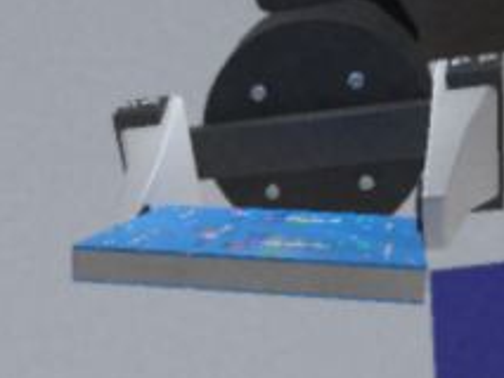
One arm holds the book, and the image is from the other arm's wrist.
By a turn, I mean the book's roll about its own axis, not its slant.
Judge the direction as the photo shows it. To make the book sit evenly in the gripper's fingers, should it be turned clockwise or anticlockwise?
anticlockwise

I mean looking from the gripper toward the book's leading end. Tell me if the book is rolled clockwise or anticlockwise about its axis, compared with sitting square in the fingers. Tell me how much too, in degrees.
anticlockwise, 8°

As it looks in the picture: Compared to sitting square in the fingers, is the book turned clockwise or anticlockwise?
clockwise
